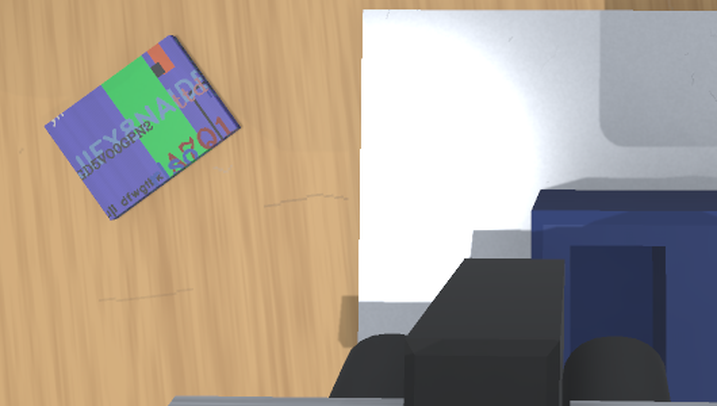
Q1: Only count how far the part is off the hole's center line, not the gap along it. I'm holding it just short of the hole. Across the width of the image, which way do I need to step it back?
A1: To the right.
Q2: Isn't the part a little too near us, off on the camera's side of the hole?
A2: No
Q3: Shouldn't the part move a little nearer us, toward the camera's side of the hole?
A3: Yes
